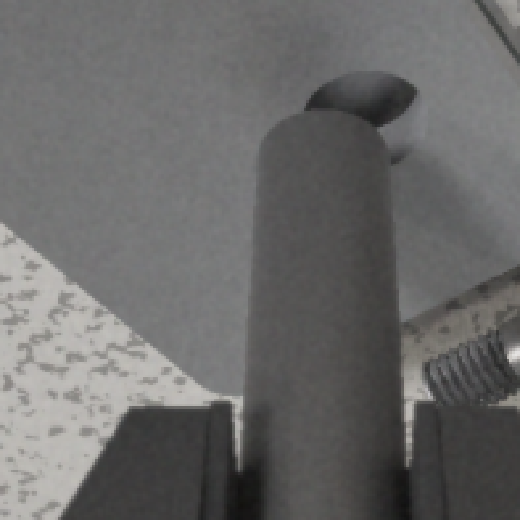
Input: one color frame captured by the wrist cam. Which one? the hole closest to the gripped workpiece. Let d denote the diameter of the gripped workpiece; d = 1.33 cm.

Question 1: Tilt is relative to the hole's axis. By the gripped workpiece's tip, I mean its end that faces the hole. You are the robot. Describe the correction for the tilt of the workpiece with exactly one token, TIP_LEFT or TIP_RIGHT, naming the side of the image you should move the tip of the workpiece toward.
TIP_LEFT
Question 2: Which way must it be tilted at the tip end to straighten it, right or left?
left
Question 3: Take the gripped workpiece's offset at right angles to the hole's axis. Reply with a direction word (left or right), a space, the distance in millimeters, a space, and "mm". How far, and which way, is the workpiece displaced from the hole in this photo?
left 4.7 mm
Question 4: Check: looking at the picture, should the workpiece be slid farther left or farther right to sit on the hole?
Farther right
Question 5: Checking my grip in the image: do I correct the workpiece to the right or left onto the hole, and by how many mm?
Right, 4.7 mm
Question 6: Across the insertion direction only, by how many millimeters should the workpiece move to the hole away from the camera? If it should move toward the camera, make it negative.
+2.3 mm
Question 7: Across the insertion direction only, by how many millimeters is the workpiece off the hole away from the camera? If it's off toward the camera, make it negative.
-2.3 mm
